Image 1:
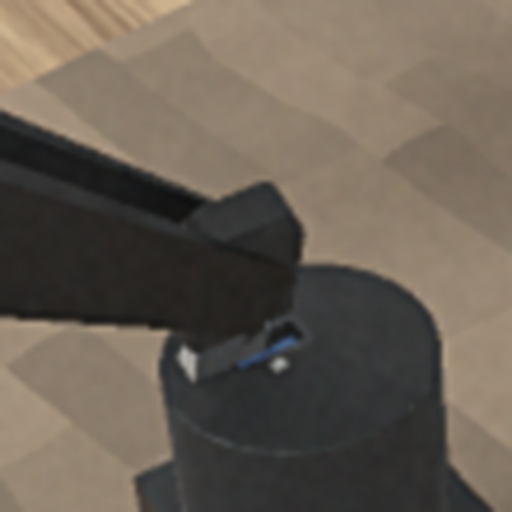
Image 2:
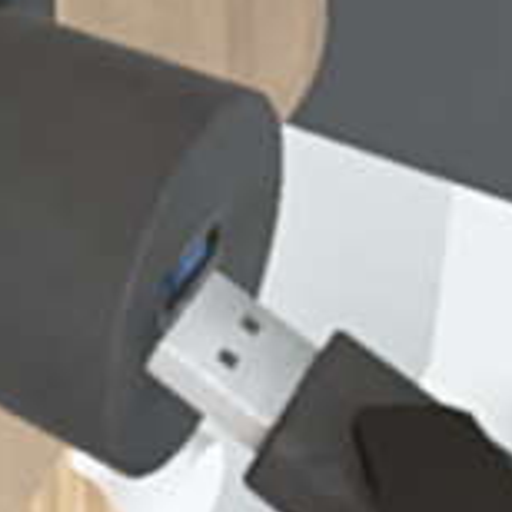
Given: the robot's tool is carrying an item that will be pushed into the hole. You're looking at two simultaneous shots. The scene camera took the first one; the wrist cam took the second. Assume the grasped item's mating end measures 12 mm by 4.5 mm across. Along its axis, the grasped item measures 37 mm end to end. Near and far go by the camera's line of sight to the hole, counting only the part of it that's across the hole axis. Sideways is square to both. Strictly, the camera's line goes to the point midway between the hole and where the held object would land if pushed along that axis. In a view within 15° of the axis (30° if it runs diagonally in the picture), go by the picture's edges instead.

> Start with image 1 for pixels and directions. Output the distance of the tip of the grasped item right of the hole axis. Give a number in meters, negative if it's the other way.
-0.0060

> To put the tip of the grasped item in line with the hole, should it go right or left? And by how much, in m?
right, 0.0060 m

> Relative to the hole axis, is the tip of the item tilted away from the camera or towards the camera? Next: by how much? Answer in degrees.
away, 18°

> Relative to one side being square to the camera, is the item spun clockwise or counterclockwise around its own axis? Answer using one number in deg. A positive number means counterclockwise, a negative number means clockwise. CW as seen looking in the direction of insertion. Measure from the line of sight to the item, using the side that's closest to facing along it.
36

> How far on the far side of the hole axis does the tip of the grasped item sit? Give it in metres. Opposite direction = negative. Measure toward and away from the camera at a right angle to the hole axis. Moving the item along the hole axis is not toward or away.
-0.0030

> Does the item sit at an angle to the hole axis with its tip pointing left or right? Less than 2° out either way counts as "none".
left

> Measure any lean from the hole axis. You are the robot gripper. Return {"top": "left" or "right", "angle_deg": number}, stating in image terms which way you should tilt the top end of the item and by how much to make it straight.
{"top": "left", "angle_deg": 8}
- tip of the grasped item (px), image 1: (222, 355)
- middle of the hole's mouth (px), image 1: (262, 345)
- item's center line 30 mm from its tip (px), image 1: (238, 241)
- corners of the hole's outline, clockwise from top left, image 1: (217, 352), (290, 320), (307, 338), (233, 371)
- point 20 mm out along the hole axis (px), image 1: (249, 241)
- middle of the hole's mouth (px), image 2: (192, 267)
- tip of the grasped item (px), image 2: (179, 316)
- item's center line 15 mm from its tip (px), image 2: (318, 423)
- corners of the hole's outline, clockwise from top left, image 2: (219, 215), (217, 253), (163, 322), (165, 282)
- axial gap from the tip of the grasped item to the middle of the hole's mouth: 0.0019 m
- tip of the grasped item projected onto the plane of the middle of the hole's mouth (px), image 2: (161, 308)
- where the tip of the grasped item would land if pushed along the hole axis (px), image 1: (223, 364)
